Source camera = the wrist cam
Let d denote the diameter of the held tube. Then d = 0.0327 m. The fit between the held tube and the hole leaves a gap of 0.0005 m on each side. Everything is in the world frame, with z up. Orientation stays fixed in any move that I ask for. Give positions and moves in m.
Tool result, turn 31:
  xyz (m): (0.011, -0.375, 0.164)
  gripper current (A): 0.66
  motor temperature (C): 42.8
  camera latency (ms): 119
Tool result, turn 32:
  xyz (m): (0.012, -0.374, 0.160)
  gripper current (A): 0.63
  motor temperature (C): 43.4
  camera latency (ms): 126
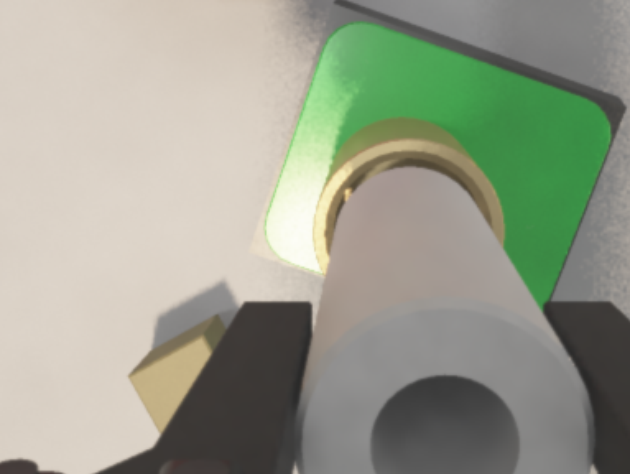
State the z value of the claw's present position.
0.160 m
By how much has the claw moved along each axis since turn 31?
(0.001, 0.001, -0.004)
